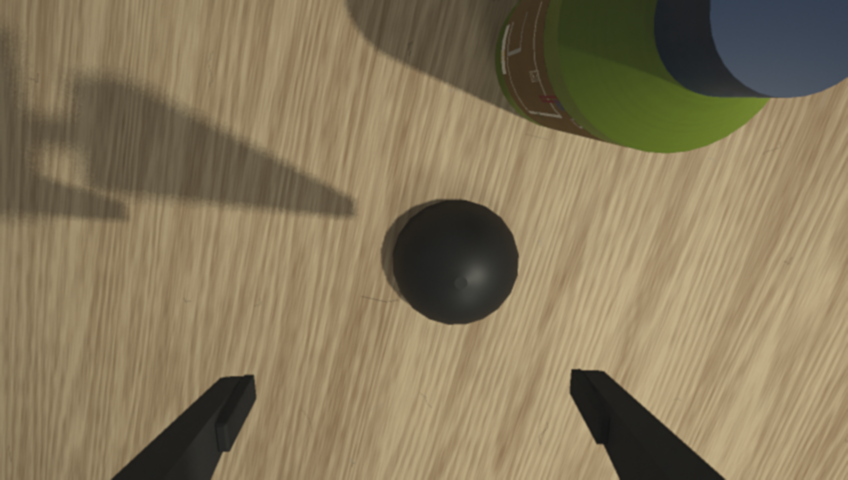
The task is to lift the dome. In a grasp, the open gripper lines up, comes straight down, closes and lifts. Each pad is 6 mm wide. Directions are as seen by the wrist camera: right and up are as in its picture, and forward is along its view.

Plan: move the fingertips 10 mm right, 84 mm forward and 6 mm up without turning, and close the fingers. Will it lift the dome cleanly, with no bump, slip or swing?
No.

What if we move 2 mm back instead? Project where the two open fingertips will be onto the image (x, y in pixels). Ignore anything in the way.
(252, 389) and (572, 383)

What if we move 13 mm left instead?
(199, 385) and (513, 380)
